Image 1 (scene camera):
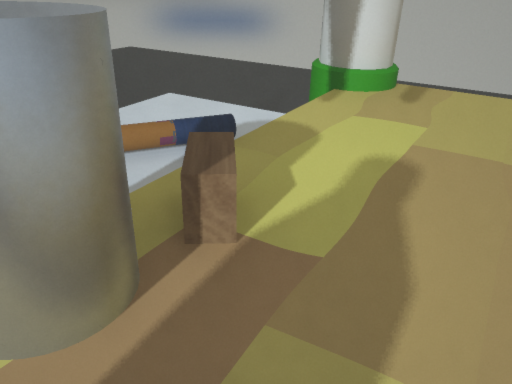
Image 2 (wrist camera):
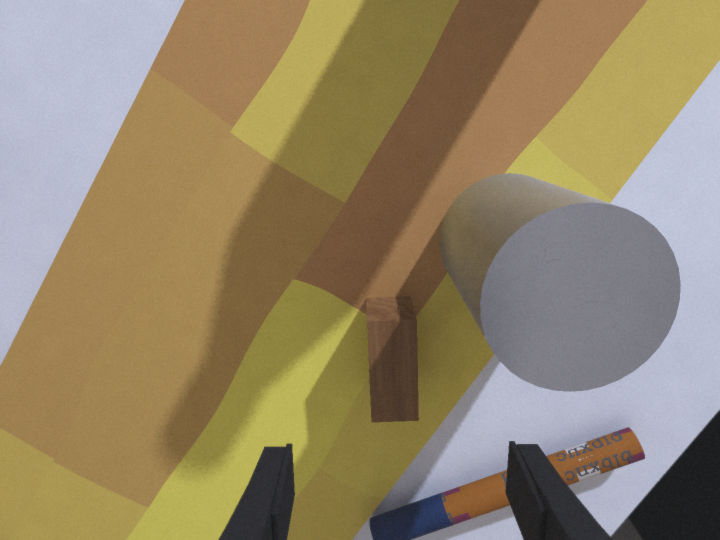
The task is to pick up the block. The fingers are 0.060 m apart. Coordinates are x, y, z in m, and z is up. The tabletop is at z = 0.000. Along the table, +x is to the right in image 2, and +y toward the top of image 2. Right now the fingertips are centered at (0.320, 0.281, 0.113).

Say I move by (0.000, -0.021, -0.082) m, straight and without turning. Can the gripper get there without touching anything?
Yes.
